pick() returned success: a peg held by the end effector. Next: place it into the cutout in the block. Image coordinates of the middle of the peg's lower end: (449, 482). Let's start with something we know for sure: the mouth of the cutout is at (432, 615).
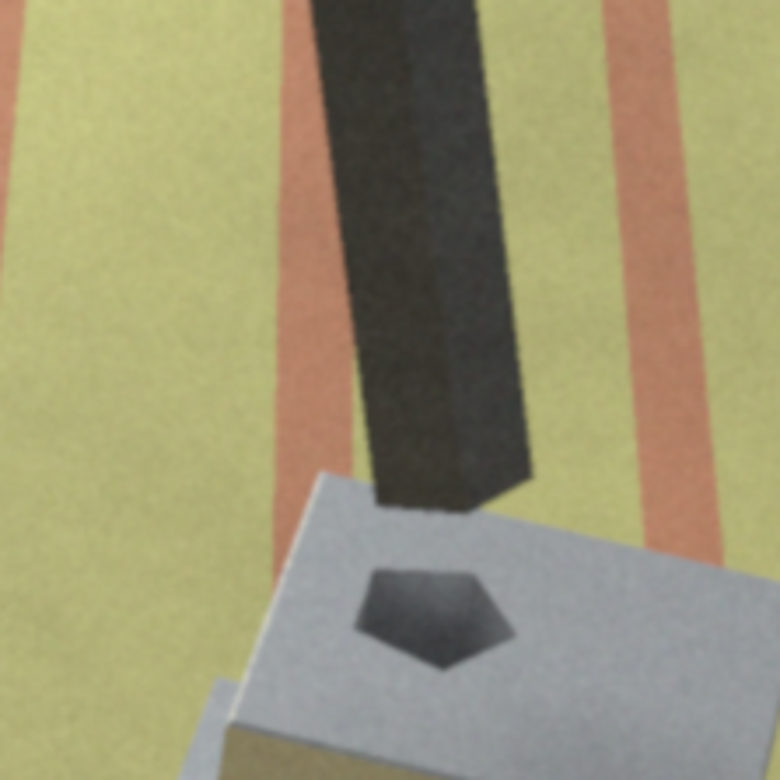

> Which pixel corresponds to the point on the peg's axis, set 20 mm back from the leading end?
(419, 245)

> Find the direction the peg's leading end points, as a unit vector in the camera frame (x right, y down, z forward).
[0.14, 0.93, 0.34]

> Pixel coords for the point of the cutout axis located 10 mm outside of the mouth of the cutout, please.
(450, 517)

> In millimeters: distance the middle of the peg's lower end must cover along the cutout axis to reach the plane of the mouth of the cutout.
17 mm

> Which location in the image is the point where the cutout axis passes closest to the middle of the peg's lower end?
(462, 452)

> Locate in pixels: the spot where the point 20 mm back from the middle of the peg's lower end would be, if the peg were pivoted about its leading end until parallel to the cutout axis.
(487, 274)

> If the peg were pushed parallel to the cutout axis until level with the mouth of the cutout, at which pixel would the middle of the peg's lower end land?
(420, 646)

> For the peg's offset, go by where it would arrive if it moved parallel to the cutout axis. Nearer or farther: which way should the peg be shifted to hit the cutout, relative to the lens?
Farther

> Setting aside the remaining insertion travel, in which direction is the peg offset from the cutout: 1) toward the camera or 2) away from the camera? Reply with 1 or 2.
1

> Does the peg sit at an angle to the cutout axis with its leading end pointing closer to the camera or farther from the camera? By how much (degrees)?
12° closer

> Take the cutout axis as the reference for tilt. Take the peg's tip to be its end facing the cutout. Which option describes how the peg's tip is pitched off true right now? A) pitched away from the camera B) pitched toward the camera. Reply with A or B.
B

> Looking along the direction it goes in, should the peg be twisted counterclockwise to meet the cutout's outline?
No.

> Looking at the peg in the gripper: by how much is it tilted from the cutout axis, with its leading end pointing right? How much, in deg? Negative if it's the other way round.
16

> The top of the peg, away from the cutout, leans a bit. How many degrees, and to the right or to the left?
16° to the left
